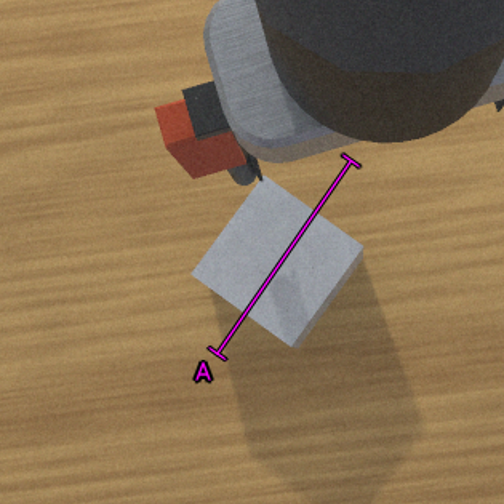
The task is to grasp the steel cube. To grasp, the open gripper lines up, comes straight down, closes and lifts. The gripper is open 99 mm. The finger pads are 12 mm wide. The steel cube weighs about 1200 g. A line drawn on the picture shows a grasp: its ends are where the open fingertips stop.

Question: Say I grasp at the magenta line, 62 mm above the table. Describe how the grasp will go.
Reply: The fingers miss it, and close on air.
